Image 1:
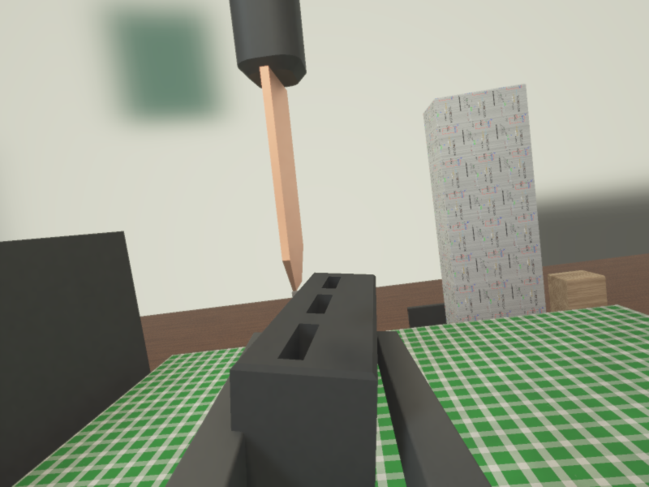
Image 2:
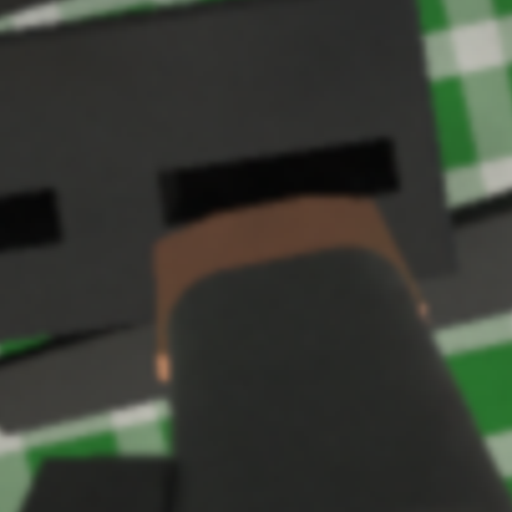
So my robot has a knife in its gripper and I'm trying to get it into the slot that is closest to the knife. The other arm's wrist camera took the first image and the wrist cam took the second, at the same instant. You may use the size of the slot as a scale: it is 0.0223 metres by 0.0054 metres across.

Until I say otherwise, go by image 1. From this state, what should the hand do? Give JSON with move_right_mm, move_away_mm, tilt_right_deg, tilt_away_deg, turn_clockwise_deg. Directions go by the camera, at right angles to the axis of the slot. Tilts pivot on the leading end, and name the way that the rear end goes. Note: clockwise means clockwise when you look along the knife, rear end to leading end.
{"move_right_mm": 0.8, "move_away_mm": -1.8, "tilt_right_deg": 6, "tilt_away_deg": 2, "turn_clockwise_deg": 2}
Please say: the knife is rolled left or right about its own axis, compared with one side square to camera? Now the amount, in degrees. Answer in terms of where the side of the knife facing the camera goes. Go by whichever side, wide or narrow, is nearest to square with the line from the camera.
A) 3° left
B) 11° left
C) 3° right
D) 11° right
B
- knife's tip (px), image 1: [297, 286]
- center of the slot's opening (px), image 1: [301, 339]
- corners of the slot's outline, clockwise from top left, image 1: [299, 323], [319, 324], [303, 360], [277, 358]
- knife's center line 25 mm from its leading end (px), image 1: [285, 176]
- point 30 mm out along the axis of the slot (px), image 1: [300, 208]
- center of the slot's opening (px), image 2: [278, 182]
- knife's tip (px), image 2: [260, 211]
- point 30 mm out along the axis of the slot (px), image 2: [275, 219]
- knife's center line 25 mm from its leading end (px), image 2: [276, 276]
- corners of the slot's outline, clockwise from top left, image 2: [155, 171], [393, 135], [401, 192], [164, 228]
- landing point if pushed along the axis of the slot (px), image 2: [263, 196]
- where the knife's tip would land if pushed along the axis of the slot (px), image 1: [297, 336]
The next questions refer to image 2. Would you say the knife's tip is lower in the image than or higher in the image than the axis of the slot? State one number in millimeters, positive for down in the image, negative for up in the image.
1.3
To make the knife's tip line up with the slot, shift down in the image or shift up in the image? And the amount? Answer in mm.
1.3 mm up
